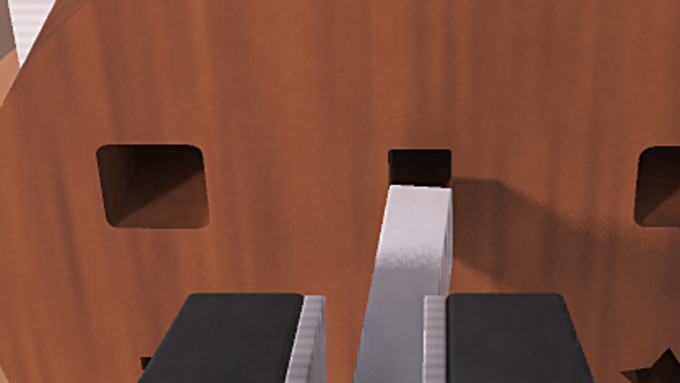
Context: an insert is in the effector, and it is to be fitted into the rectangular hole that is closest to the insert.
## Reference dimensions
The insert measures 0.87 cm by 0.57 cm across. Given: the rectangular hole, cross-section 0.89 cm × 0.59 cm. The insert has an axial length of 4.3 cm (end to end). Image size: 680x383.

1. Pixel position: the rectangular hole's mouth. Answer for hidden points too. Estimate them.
(420, 187)
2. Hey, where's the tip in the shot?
(421, 223)
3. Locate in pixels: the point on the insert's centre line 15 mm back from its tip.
(401, 351)
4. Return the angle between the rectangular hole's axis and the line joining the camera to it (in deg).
39°
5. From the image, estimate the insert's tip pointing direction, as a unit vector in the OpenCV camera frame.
[0.09, -0.50, 0.86]
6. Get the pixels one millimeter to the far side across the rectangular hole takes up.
8.5
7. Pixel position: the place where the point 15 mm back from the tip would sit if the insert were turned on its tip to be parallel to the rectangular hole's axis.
(419, 347)
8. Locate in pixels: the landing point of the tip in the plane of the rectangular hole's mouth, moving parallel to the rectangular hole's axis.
(422, 193)
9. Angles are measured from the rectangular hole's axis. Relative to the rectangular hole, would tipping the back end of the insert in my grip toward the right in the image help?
Yes
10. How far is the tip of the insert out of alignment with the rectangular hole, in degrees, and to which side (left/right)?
5 degrees, right
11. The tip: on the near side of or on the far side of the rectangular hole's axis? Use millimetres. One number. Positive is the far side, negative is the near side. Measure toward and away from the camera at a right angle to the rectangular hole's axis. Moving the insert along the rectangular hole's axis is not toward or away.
0.6
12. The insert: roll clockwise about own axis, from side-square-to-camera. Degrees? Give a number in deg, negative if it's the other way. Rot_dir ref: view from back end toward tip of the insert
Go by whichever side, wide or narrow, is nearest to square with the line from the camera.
-7
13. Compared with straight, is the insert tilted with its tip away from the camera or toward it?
It's tilted with its tip toward the camera.
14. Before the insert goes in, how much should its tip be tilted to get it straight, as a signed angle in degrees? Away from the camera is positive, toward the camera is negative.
+2°
